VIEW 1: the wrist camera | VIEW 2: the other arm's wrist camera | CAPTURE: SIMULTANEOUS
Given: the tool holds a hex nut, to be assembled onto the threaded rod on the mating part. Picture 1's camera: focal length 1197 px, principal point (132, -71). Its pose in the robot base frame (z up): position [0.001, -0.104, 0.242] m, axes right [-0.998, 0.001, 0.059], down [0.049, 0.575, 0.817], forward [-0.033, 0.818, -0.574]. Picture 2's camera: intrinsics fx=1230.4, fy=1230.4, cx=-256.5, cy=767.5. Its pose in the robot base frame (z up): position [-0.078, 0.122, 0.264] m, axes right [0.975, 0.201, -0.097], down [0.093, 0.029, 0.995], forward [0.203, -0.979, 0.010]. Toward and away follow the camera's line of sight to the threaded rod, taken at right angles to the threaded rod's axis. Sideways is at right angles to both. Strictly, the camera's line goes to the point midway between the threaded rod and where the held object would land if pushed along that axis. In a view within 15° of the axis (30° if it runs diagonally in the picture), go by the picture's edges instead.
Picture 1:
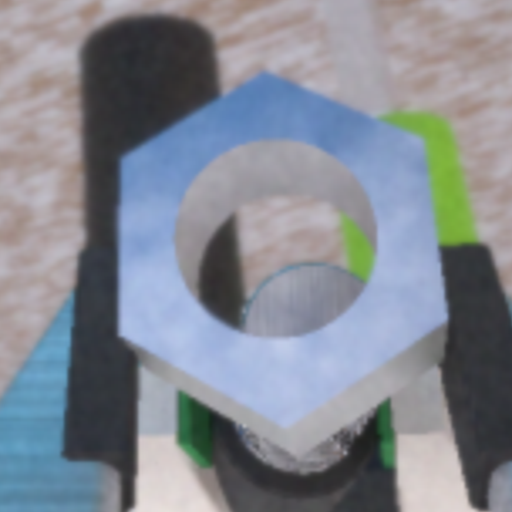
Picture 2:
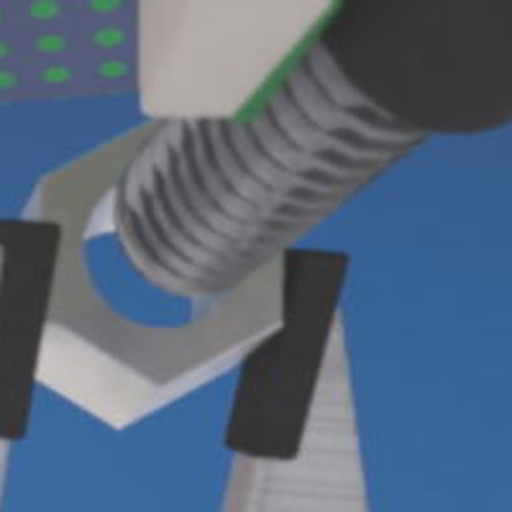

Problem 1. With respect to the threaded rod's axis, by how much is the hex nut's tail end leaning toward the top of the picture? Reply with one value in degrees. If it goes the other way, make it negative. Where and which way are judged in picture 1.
1

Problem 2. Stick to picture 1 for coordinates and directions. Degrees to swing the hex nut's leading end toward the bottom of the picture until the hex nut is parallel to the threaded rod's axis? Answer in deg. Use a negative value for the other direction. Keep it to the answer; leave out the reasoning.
-1

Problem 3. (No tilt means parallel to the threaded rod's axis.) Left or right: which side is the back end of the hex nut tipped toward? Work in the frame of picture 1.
Left

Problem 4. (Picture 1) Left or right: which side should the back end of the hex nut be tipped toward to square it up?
Right

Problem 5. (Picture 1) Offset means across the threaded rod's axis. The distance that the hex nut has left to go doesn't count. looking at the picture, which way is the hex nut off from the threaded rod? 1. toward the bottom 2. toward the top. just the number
2

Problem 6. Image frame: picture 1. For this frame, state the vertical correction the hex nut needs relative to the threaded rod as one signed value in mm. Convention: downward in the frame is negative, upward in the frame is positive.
-3 mm
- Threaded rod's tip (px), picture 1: (318, 339)
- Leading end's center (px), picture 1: (287, 282)
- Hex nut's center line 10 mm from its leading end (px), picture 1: (278, 248)
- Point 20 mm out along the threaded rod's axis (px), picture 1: (338, 283)
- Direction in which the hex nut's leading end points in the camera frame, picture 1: [0.19, 0.53, 0.83]
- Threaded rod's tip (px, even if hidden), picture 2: (186, 218)
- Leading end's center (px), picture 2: (163, 249)
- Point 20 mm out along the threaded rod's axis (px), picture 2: (94, 304)
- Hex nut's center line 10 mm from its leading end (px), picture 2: (131, 288)
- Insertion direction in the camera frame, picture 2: [0.16, -0.03, -0.99]
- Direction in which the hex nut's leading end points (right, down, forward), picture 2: [0.02, -0.02, -1.00]
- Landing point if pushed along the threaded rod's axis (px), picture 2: (221, 196)
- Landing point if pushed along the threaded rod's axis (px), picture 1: (280, 313)
